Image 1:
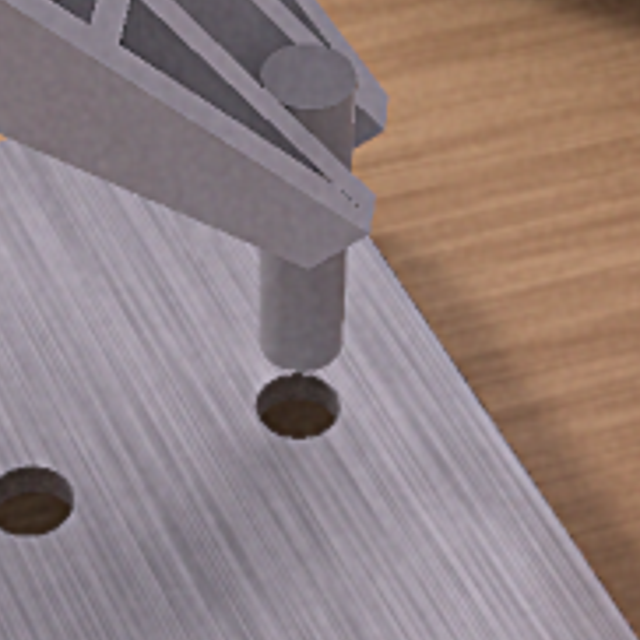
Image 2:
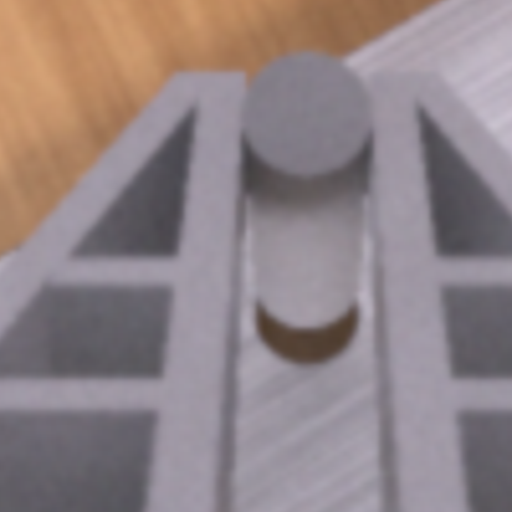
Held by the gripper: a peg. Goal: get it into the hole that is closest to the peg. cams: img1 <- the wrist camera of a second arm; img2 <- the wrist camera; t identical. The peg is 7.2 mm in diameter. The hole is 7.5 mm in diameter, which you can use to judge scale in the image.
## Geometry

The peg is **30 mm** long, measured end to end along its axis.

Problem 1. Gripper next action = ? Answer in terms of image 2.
It's lined up and straight, so slide it straight in.
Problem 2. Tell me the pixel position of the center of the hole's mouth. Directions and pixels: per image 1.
x=298, y=405
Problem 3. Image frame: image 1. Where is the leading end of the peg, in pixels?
x=300, y=340
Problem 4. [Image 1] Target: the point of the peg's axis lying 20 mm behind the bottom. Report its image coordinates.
x=305, y=174
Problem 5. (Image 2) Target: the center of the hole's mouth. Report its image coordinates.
x=306, y=313
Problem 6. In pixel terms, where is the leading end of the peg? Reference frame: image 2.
x=307, y=275
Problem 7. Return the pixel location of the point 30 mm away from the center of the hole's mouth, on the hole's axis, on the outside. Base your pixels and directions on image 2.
x=306, y=170
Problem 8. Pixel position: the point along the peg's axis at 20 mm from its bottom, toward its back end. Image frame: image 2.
x=307, y=176
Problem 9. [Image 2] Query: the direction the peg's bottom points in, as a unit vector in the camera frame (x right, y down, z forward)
[0.00, 0.36, 0.93]
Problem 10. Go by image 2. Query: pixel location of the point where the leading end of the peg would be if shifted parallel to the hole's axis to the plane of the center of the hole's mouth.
x=307, y=312
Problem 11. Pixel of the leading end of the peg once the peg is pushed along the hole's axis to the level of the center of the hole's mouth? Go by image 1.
x=298, y=406
